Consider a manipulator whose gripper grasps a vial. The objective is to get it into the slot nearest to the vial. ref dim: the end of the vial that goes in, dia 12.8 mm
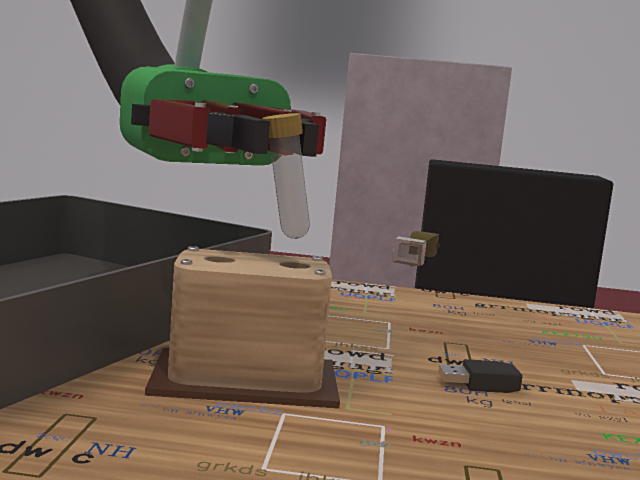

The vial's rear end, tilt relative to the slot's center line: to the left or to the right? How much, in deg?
Left, 12°

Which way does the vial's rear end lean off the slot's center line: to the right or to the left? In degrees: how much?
Left, 12°

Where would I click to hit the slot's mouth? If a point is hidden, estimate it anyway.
(294, 264)

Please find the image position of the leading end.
(296, 238)

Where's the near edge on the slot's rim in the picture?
(294, 268)

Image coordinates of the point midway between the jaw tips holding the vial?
(286, 138)

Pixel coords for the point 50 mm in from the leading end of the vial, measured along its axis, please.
(282, 123)

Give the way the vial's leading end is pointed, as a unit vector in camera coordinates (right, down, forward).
[0.12, 0.97, 0.23]

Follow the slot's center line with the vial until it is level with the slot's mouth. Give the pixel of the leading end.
(294, 264)
